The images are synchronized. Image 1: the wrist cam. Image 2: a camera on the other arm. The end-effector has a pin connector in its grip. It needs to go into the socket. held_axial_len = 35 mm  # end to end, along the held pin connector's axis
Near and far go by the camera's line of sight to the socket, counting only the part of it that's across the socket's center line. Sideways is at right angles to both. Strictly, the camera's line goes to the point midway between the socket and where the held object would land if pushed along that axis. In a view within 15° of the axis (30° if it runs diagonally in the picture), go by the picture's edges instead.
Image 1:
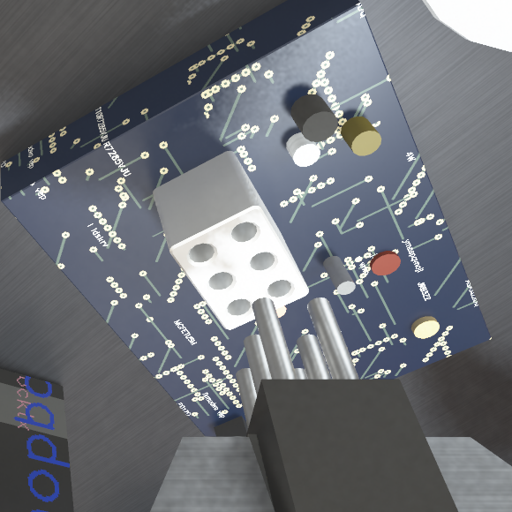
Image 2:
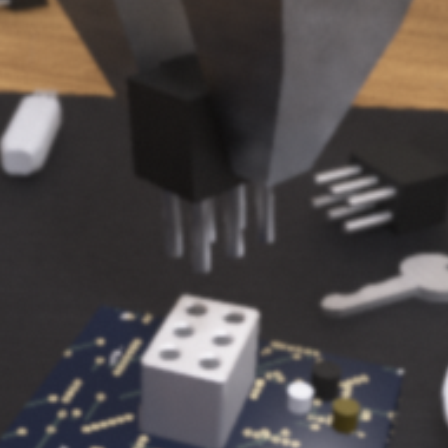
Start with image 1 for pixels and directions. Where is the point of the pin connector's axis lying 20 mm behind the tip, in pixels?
x=317, y=463
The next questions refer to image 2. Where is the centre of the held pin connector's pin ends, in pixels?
x=220, y=246
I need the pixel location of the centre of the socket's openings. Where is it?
x=202, y=334
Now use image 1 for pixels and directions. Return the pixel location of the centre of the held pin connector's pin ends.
x=280, y=341
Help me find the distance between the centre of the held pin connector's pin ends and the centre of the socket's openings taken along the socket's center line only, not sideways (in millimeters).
18.9 mm
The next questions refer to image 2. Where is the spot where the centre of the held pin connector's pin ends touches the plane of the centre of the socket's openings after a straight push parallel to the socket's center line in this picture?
x=216, y=328
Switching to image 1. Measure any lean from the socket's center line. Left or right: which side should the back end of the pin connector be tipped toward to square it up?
Right
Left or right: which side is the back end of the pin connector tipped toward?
Left
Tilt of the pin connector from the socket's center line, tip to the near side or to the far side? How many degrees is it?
near side, 1 degree
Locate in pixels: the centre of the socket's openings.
x=242, y=273
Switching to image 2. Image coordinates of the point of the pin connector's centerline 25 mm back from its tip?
x=214, y=123
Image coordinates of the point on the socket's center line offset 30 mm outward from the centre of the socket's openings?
x=208, y=199
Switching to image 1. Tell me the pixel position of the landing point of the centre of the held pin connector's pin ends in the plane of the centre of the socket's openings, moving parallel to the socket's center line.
x=245, y=258
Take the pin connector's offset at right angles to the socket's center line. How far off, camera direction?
3.1 mm too close to the camera.
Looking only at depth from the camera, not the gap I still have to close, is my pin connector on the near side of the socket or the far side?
It's on the near side.
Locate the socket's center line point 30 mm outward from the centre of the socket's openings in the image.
x=300, y=417
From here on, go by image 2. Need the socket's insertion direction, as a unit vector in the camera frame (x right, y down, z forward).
[-0.03, 0.88, 0.47]
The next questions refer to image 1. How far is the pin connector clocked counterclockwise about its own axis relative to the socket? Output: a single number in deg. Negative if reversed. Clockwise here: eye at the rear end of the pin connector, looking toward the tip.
-32
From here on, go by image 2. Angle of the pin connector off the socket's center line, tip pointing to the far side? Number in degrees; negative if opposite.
-1
